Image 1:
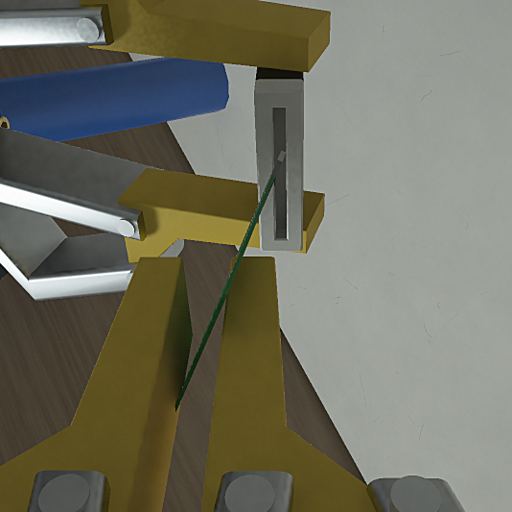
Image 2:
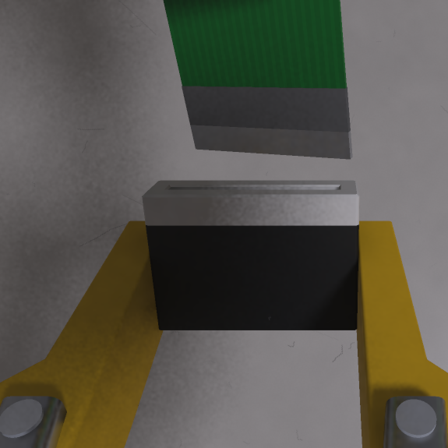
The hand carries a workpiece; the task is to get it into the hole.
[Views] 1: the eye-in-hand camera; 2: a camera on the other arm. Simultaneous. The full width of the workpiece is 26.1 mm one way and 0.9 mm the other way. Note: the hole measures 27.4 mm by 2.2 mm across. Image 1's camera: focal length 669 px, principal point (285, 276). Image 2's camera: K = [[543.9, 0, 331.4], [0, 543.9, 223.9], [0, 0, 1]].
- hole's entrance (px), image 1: (280, 178)
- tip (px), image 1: (257, 212)
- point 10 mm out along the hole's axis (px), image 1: (279, 207)
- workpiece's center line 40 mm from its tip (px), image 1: (198, 355)
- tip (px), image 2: (269, 153)
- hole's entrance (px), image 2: (253, 187)
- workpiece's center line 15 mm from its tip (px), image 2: (254, 50)
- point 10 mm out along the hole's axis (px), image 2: (250, 125)
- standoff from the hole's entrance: 7 mm
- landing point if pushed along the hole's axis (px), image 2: (271, 194)
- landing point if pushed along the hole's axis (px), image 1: (258, 193)
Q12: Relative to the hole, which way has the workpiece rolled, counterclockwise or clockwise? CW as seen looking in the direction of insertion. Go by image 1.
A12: clockwise
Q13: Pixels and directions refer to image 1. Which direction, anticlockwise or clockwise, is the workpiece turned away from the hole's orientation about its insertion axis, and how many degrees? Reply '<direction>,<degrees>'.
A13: clockwise,22
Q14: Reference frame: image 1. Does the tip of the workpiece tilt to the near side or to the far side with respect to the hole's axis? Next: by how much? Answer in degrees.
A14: far side, 5°
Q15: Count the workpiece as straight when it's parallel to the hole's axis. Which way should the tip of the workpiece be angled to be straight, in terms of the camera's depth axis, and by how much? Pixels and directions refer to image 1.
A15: Toward the camera, 5°
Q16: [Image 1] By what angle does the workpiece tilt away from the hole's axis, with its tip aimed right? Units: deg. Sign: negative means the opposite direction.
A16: 9
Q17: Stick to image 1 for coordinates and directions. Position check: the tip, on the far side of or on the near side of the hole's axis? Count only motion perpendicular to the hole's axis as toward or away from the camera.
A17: far side
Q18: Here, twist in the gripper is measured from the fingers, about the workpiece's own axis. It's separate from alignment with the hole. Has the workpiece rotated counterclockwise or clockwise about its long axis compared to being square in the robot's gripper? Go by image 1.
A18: clockwise
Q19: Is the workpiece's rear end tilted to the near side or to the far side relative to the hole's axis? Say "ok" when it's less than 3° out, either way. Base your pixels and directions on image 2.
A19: near side
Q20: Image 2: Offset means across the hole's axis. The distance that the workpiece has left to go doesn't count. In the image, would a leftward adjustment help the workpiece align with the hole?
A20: Yes
